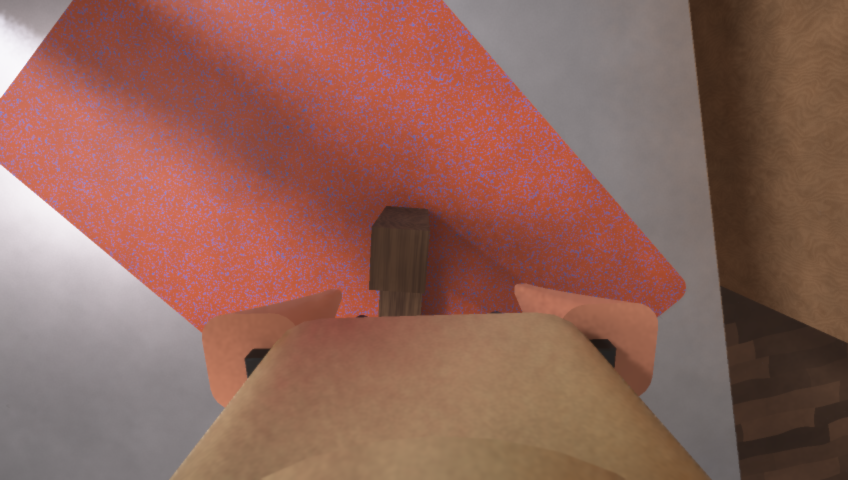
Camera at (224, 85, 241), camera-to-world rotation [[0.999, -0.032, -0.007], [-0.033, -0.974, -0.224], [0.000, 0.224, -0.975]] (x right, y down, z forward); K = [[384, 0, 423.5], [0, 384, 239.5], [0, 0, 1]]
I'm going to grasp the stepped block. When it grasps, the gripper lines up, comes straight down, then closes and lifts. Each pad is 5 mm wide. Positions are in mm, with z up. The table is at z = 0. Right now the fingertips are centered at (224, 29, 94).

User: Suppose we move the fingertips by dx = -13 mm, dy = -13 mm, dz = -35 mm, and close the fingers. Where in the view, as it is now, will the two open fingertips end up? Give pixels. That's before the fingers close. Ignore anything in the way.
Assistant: (332, 294) and (471, 290)

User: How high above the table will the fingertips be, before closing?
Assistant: 59 mm

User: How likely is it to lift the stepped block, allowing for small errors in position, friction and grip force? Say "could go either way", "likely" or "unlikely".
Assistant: unlikely

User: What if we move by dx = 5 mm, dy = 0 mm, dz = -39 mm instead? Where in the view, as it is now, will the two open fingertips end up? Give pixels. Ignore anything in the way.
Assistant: (367, 266) and (506, 262)

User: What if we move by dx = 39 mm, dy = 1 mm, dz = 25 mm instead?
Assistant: (440, 313) and (645, 307)

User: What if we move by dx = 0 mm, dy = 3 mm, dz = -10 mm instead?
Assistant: (345, 279) and (509, 274)

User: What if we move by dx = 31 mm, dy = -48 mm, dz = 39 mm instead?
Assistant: (422, 469) and (631, 463)

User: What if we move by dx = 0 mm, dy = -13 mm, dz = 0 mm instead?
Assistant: (344, 324) and (513, 319)

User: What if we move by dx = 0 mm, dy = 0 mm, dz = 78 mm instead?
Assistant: (263, 430) and (601, 421)

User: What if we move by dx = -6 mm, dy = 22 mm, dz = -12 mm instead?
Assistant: (329, 236) and (493, 231)

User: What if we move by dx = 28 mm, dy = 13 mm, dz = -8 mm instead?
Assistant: (410, 257) and (577, 252)
